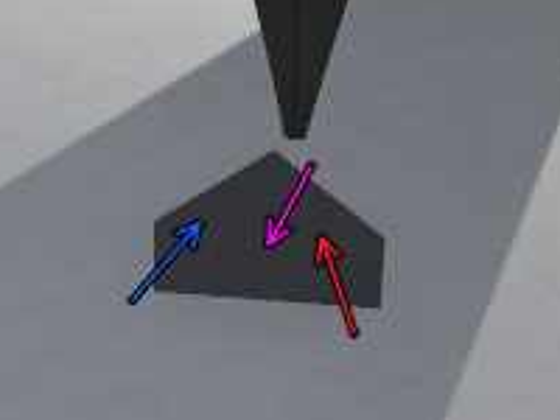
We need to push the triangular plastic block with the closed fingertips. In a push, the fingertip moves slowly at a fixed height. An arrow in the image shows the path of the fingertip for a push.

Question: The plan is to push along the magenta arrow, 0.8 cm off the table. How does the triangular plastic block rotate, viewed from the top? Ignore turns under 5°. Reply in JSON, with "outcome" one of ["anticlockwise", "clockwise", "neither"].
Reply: {"outcome": "anticlockwise"}
